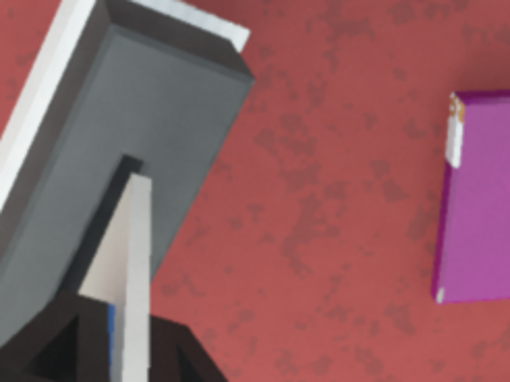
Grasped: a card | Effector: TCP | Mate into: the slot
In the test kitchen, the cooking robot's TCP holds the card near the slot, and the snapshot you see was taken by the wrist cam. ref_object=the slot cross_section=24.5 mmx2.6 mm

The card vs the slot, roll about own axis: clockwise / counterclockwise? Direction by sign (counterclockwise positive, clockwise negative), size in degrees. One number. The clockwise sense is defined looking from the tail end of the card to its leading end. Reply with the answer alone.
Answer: 5
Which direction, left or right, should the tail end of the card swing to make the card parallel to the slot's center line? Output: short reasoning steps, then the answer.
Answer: Leading end at (103, 259)
10 mm back along its center line: (99, 317)
If it were straight, that would be at (112, 308)
The difference has a component of 14.4 px left
At about 9.82 px/mm, that's 14.4 / 9.82 = 1.5 mm
Its tail end leans asin(1.5 / 10) = 9° that way, so its leading end points right
Answer: right
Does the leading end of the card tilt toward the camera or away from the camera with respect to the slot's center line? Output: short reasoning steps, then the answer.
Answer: Leading end at (103, 259)
10 mm back along its center line: (99, 317)
If it were straight, that would be at (112, 308)
The difference has a component of 7.7 px away from the camera
At about 7.92 px/mm, that's 7.7 / 7.92 = 1.0 mm
Its tail end leans asin(1.0 / 10) = 6° that way, so its leading end points toward the camera
Answer: toward
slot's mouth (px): (90, 249)
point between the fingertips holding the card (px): (101, 357)
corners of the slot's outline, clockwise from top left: (124, 155), (145, 163), (59, 334), (39, 327)
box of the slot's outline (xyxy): [39, 155, 145, 334]
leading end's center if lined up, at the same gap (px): (92, 263)
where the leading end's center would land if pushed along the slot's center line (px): (101, 245)
